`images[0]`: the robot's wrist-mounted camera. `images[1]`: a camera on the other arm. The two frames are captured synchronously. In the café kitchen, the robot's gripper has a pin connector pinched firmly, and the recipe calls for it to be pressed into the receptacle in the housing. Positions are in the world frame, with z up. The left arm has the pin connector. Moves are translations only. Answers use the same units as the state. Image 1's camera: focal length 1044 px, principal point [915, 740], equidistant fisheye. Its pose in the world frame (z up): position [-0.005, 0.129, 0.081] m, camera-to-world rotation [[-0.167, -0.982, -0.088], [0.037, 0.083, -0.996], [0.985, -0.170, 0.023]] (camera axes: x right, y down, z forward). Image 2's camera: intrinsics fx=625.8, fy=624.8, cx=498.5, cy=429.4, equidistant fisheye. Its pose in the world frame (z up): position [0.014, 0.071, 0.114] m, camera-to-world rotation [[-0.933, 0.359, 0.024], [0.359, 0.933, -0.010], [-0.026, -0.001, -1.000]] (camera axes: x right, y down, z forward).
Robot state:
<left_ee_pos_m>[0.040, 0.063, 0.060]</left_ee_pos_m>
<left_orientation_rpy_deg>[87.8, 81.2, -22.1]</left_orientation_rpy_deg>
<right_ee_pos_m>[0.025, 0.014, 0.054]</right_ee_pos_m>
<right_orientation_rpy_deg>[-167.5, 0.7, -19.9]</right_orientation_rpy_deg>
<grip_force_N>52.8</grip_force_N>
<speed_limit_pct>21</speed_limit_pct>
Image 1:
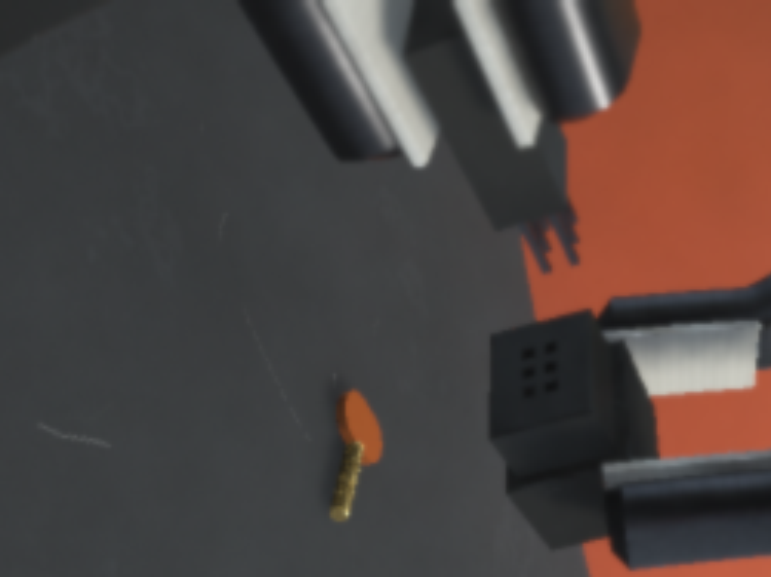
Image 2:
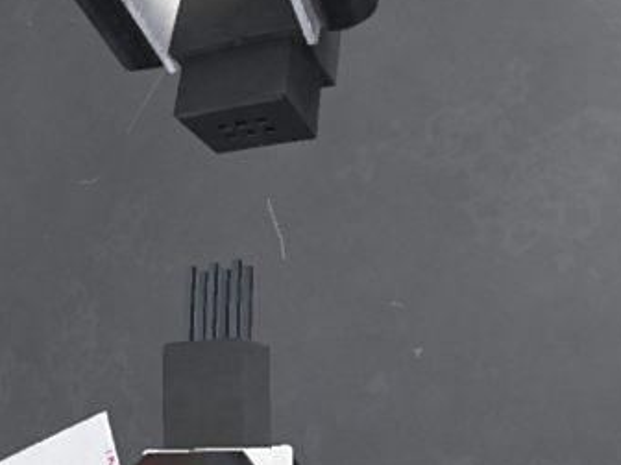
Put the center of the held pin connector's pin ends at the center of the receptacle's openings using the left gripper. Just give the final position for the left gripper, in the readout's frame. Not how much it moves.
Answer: [0.036, 0.044, 0.051]
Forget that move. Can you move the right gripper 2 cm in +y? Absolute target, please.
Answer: [0.025, 0.034, 0.054]
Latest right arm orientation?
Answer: [-167.5, 0.7, -19.9]
